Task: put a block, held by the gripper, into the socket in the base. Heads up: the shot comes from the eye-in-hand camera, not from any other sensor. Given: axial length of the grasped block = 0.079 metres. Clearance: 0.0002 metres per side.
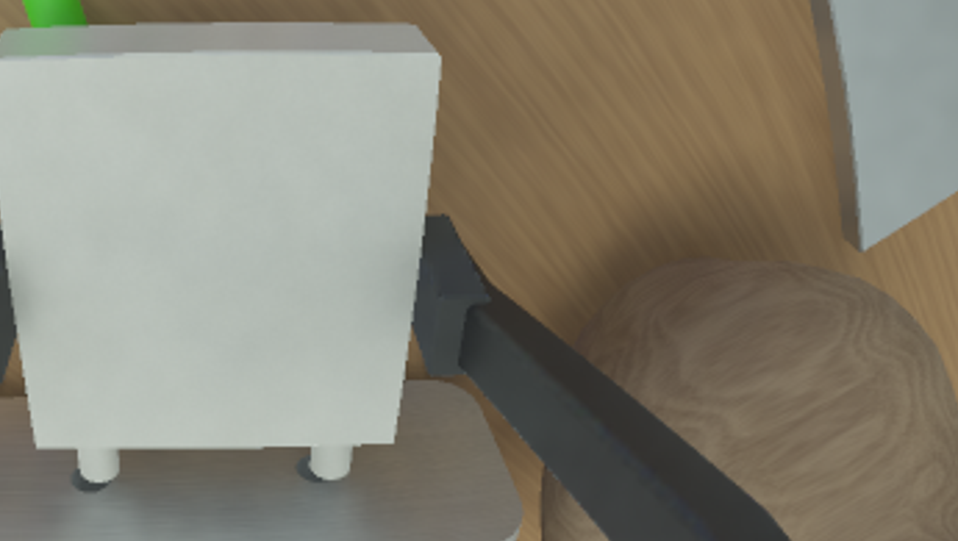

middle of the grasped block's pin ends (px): (214, 470)
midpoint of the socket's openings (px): (204, 474)
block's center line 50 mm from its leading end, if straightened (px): (212, 224)
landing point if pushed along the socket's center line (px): (215, 479)
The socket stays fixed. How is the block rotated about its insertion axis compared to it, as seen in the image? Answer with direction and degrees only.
clockwise 3 degrees
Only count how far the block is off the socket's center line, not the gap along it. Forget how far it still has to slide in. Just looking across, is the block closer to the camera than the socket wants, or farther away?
closer
